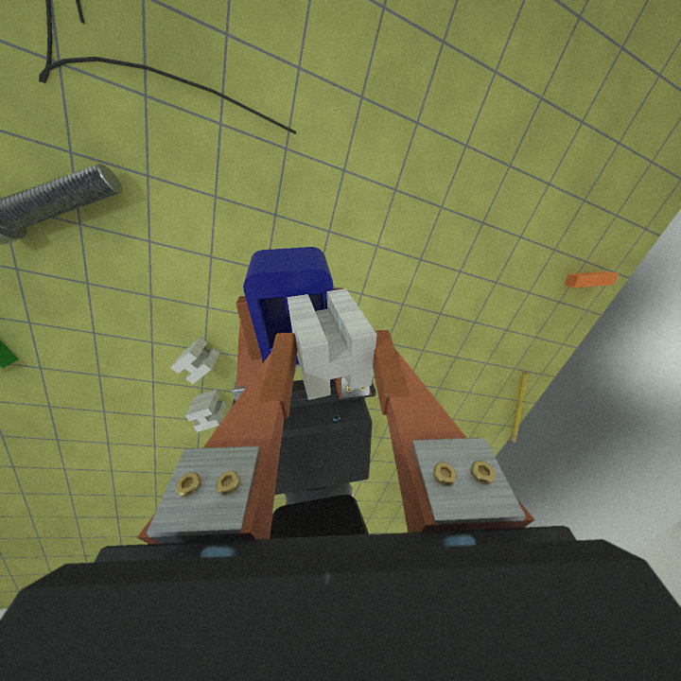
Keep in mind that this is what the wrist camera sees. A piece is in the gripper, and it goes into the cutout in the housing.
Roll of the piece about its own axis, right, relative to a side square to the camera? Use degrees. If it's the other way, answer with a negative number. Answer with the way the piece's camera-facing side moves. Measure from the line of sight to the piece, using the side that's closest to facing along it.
16
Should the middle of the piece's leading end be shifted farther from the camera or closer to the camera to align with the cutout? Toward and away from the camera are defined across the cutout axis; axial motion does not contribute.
farther
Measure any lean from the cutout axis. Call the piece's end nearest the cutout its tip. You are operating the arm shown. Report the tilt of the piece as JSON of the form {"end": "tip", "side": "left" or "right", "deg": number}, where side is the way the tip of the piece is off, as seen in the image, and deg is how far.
{"end": "tip", "side": "left", "deg": 7}
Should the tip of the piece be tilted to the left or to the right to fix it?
The tip should be tilted to the right.
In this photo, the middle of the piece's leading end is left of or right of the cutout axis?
right
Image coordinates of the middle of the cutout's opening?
(295, 323)
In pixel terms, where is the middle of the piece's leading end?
(319, 318)
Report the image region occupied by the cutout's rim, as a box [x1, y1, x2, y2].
[259, 295, 325, 349]
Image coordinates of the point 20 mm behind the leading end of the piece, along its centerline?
(330, 344)
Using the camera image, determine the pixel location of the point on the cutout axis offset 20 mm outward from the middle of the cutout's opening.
(296, 351)
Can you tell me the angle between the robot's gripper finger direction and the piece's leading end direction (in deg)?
14
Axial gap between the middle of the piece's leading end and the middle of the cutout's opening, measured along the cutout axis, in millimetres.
2.2 mm
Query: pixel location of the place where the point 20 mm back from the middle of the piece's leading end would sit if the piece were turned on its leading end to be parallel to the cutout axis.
(323, 345)
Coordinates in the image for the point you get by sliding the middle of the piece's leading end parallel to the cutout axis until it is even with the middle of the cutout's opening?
(318, 315)
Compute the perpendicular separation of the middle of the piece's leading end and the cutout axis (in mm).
11.9
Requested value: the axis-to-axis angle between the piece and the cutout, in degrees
7
